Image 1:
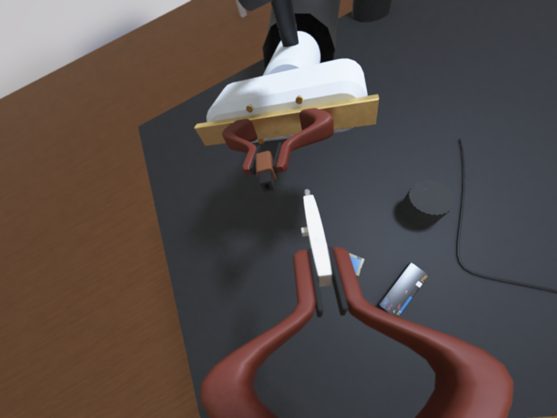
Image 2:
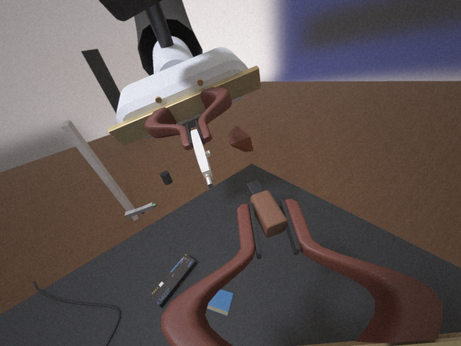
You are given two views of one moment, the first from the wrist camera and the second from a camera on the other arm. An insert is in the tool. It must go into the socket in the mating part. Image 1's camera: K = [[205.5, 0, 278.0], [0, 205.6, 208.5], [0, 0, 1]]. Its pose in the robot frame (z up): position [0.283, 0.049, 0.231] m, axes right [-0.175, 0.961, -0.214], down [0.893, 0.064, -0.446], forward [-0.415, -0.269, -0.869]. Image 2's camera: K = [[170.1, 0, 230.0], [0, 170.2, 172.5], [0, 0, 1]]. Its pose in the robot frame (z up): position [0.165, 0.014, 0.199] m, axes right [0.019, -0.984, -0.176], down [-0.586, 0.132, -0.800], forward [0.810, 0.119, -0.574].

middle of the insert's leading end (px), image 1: (306, 192)
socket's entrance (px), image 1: (267, 187)
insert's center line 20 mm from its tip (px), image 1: (313, 224)
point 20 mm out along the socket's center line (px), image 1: (269, 217)
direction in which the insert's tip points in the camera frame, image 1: [-0.04, -0.71, 0.70]
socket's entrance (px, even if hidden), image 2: (252, 186)
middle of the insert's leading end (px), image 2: (210, 185)
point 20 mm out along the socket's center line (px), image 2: (238, 161)
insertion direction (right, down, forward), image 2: [0.32, 0.66, -0.67]
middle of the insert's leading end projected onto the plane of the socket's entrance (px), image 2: (215, 200)
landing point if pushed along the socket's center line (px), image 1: (303, 179)
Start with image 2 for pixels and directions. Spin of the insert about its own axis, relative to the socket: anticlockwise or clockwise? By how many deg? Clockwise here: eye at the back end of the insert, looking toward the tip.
Can't tell exactly from this view: somewhere between 18 degrees clockwise and 22 degrees anticlockwise. A closer look or another angle would help.
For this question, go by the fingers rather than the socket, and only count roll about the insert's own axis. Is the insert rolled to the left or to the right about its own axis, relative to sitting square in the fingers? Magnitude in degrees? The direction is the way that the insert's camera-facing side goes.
Hard to tell from this view: probably between 16 degrees left and 24 degrees right. A closer look or another angle would help.
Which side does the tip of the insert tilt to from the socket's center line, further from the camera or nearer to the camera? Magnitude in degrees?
further, 5 degrees
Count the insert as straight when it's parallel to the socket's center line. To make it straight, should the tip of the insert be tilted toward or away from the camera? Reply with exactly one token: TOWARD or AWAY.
TOWARD
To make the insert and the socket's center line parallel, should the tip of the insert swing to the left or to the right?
right
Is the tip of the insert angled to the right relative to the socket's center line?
no
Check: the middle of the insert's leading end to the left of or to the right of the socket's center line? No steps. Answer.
left
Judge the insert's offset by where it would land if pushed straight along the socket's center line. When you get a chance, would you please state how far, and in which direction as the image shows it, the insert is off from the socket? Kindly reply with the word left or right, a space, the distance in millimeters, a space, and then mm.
left 19 mm
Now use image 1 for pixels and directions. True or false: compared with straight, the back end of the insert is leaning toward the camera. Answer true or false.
true
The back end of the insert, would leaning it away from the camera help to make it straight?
Yes
